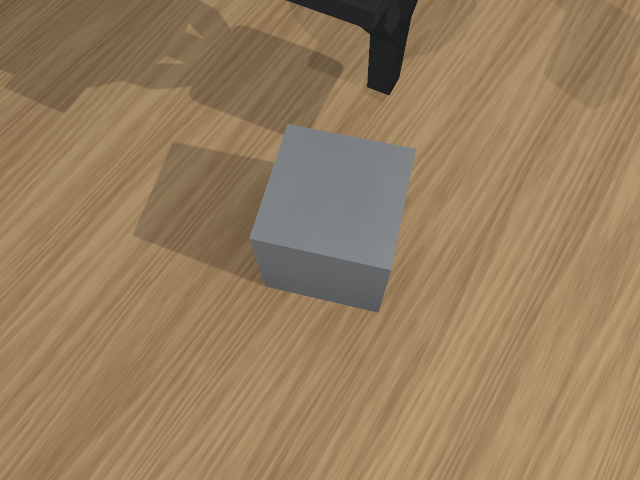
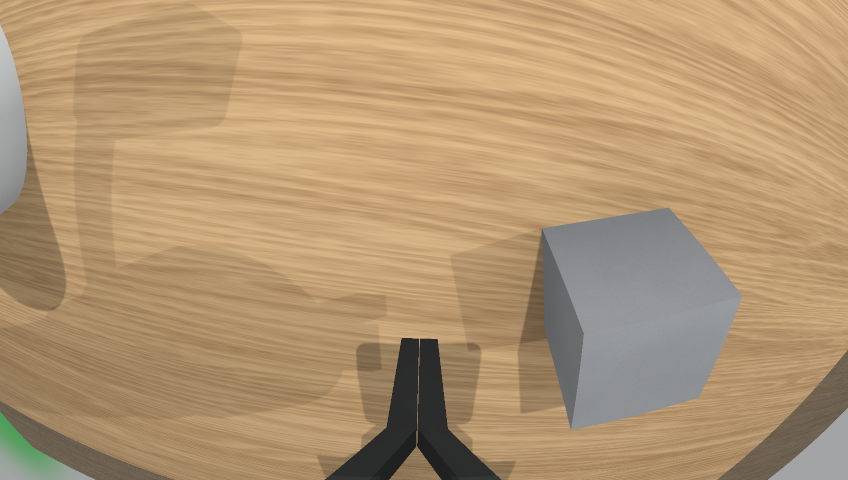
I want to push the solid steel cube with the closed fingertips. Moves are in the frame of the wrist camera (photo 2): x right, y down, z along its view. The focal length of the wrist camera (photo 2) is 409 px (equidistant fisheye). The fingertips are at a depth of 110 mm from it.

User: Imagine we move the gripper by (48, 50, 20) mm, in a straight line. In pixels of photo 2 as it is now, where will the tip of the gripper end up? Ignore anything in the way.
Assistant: (550, 459)

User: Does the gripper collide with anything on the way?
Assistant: No
